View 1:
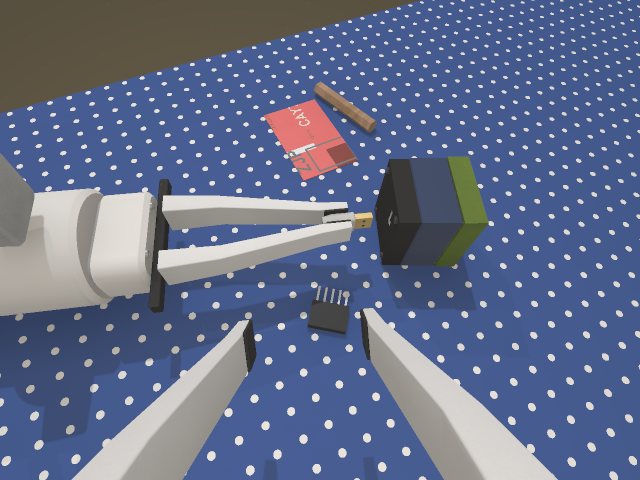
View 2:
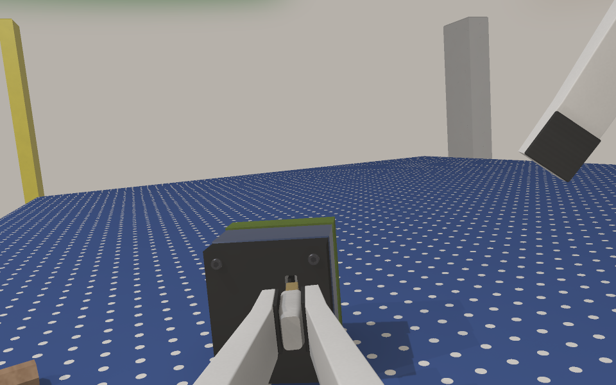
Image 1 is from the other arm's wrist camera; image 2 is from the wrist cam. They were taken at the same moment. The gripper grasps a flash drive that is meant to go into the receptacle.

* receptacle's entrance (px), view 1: [390, 218]
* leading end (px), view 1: [371, 219]
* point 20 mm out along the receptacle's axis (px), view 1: [361, 218]
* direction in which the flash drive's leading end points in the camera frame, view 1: [0.99, -0.10, 0.11]
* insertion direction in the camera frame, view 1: [1.00, -0.01, 0.06]
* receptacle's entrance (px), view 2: [292, 290]
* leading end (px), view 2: [293, 297]
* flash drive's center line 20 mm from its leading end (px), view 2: [292, 317]
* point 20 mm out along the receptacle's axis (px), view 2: [285, 308]
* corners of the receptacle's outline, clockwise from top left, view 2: [284, 275], [296, 275], [299, 304], [287, 304]
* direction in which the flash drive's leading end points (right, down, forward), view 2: [-0.01, -0.13, 0.99]
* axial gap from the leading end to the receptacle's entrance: 0.014 m
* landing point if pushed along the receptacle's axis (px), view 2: [297, 285]
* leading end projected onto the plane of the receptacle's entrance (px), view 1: [391, 219]
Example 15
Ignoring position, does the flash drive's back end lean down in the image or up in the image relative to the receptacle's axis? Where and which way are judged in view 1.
down
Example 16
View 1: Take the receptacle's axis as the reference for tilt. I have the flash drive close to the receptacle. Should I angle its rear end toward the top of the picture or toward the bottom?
Top
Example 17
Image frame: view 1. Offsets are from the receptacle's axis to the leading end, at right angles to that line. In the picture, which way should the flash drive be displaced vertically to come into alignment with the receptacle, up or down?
Up
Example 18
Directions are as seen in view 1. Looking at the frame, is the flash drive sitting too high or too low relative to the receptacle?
Too low
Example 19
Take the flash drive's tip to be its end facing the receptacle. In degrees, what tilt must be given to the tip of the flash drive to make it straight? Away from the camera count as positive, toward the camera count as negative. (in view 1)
-3°
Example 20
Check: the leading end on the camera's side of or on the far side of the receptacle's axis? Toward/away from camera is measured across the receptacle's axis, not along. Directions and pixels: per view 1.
camera's side
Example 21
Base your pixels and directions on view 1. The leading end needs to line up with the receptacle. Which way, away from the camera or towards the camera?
away
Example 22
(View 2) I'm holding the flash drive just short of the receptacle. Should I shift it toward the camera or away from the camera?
I should shift it away from the camera.
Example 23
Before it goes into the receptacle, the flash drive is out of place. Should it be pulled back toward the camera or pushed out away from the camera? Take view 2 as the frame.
Pushed out
